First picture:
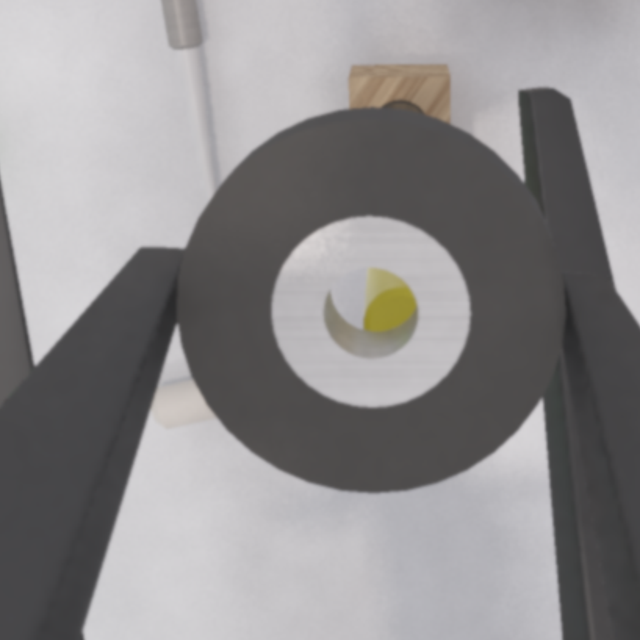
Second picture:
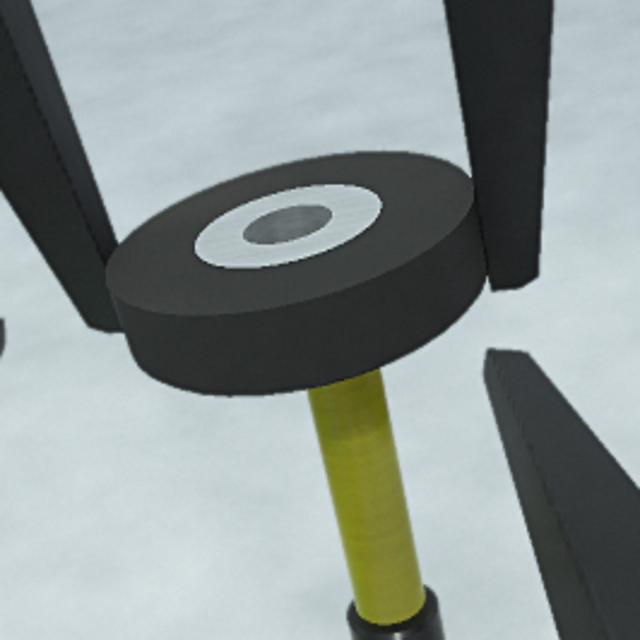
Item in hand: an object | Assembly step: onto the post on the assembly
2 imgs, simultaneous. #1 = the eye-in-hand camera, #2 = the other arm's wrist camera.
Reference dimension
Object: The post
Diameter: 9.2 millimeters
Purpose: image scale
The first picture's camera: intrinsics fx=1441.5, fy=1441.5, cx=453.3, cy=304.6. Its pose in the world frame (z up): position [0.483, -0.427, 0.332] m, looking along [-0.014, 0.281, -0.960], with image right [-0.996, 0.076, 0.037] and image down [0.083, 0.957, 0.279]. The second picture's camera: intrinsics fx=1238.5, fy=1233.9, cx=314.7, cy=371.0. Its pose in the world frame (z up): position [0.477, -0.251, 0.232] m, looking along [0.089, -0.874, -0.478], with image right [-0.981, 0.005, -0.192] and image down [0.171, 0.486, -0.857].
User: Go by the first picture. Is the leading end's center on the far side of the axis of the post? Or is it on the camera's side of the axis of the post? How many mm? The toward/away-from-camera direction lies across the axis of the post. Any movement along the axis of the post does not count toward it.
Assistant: Camera's side, 4.8 mm

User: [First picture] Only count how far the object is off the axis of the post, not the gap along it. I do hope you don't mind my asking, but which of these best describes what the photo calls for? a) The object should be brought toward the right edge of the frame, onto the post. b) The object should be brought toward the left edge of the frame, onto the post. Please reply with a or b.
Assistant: a

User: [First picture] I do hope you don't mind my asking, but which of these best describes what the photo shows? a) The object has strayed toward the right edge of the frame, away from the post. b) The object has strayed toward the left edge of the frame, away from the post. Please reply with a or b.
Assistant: b

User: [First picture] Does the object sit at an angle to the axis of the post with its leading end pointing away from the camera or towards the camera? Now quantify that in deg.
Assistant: 0°

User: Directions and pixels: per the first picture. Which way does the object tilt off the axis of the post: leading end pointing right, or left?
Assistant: Right

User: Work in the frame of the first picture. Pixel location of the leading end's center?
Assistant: [375, 288]

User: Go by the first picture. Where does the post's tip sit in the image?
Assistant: [401, 326]

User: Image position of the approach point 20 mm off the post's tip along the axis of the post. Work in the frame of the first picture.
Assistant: [401, 381]

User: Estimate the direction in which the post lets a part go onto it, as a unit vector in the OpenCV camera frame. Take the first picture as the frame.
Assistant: [-0.04, -0.28, 0.96]

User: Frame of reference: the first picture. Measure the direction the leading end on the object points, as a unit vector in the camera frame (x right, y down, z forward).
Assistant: [0.00, -0.28, 0.96]

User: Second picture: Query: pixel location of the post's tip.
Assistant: [331, 325]

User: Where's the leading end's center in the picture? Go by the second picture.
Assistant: [308, 303]

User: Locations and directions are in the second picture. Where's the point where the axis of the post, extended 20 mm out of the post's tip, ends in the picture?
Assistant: [296, 161]

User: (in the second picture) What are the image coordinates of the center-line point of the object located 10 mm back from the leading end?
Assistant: [287, 226]

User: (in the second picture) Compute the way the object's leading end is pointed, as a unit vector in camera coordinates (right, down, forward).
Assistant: [0.23, 0.85, 0.47]

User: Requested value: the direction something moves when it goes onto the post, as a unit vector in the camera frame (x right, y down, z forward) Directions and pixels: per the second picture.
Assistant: [0.19, 0.86, 0.48]

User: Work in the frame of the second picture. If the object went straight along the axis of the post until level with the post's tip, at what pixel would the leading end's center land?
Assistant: [309, 309]

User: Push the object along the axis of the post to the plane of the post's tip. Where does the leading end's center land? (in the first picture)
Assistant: [375, 286]
